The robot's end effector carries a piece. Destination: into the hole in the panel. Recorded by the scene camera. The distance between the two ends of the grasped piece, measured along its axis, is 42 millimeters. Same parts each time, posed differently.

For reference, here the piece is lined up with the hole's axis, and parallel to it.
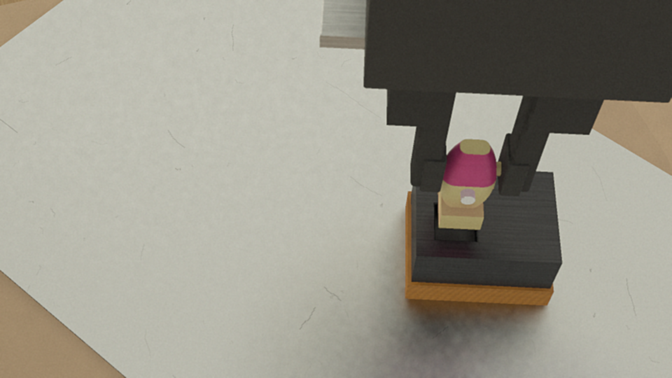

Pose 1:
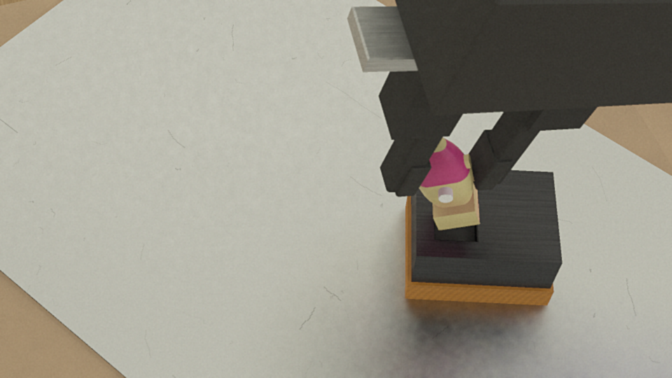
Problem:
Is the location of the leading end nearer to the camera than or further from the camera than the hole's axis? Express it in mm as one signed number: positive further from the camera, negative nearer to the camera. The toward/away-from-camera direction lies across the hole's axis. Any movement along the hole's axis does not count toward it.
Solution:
0.2
